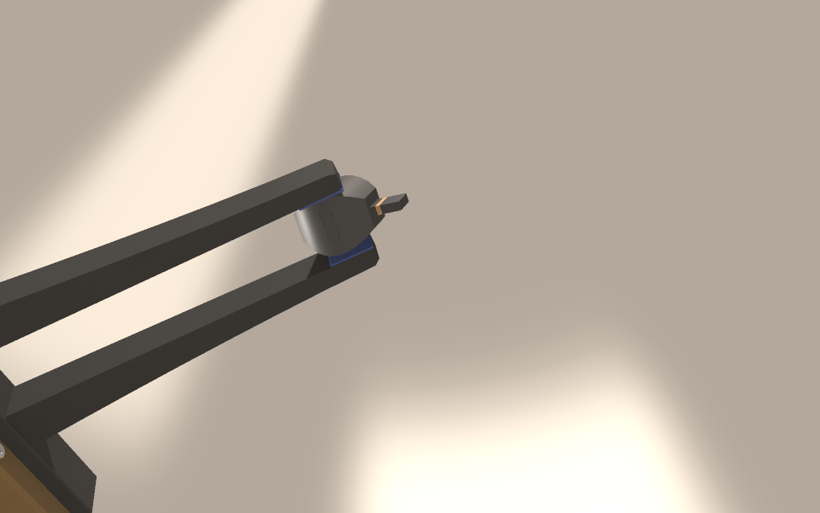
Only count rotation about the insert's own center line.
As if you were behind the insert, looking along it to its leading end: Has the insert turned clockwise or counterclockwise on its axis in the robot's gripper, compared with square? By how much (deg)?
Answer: 18° counterclockwise
